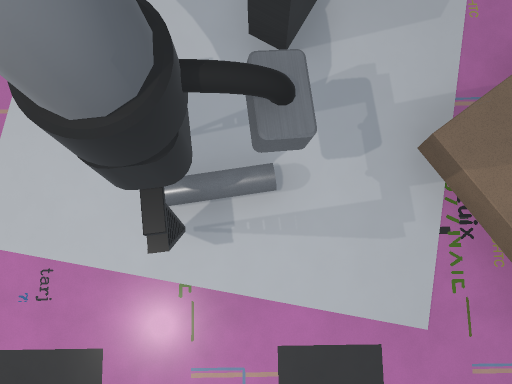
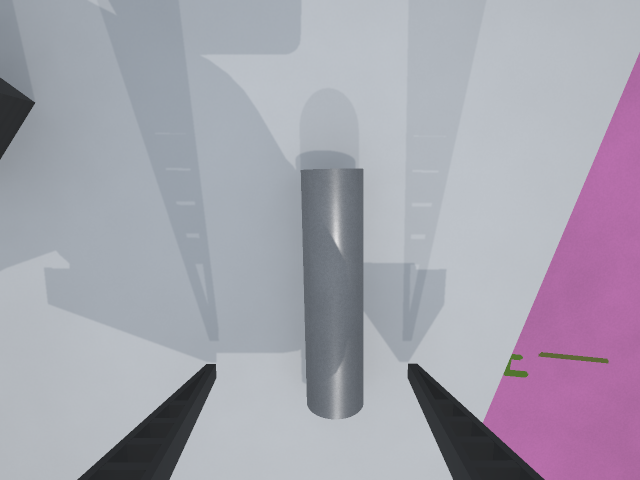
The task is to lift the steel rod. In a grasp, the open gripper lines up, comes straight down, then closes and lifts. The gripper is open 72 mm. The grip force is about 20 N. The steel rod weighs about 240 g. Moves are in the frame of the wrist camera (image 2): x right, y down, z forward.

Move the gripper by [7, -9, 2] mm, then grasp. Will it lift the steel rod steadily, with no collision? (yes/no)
yes

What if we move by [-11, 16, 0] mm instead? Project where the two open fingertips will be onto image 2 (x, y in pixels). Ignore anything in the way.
[187, 412] and [379, 411]

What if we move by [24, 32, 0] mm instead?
[281, 455] and [472, 454]
